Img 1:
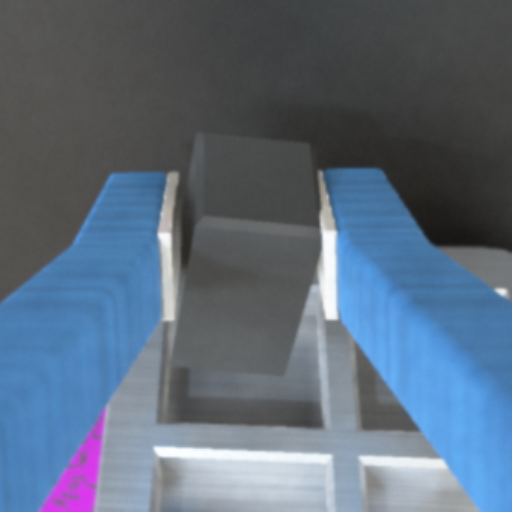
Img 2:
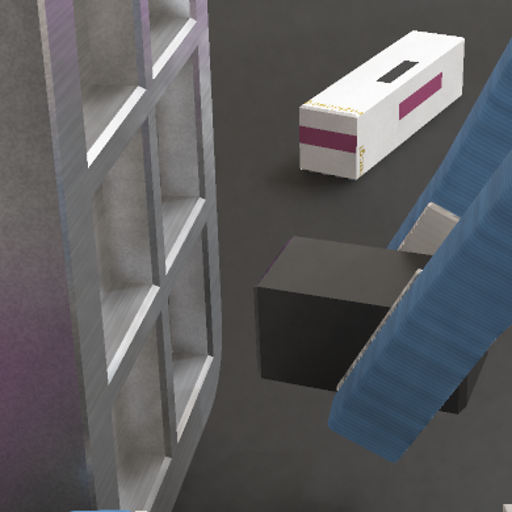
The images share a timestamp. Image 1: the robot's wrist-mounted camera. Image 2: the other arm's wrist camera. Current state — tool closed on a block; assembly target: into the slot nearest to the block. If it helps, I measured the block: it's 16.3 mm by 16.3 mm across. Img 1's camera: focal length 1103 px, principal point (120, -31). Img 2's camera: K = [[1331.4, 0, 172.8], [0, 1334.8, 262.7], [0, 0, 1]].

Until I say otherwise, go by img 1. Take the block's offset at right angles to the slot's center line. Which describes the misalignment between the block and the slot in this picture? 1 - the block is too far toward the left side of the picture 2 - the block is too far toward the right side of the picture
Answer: 1
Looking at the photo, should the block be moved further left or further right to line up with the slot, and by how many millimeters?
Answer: Further right, 2.5 mm
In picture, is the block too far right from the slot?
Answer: No
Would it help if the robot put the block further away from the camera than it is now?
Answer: Yes
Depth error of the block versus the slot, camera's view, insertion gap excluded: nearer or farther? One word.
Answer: nearer
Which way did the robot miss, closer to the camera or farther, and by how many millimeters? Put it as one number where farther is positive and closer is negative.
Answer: -4.0 mm
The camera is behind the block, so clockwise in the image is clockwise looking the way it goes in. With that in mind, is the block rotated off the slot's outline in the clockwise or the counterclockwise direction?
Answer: It's rotated off in the counterclockwise direction.
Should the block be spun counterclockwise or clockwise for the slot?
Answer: Clockwise
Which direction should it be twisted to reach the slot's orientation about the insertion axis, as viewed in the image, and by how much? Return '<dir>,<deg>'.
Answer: clockwise,2.0
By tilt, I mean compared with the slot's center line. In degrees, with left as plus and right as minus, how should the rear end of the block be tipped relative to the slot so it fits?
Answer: +9.9°
